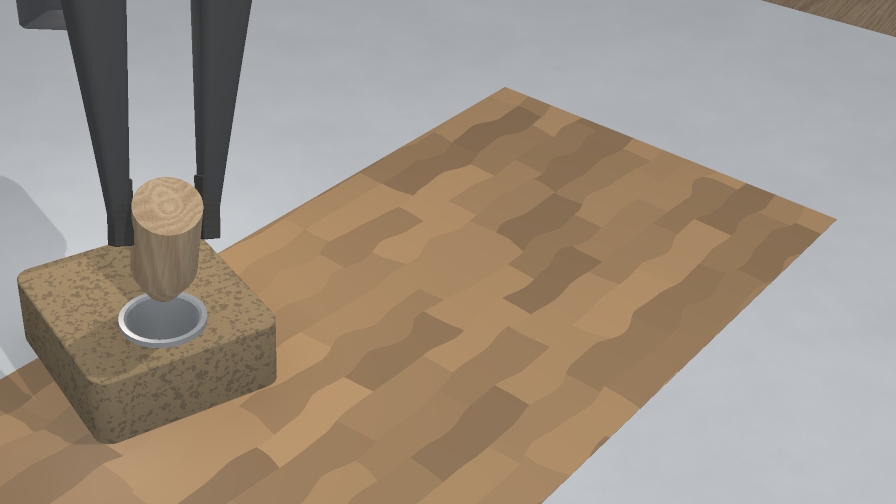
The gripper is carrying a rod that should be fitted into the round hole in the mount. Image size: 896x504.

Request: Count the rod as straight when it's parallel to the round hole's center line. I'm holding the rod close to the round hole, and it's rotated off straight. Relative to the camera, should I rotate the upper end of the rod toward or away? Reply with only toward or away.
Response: away

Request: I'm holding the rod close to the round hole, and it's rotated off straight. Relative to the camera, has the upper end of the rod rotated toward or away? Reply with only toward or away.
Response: toward

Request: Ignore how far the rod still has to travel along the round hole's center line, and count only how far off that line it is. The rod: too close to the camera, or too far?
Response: Too close

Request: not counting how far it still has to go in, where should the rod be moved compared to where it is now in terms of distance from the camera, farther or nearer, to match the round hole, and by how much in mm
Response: farther, 3 mm

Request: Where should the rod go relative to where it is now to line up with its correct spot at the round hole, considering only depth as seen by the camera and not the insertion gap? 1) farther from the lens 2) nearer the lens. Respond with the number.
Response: 1

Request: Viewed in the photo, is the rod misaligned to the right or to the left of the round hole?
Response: Right

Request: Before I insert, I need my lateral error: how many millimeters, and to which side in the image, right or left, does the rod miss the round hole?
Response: 1 mm, right

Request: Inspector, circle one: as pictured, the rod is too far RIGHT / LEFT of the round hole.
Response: Right

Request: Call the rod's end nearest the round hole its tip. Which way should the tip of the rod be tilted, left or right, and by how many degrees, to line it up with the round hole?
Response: Right, 4 degrees
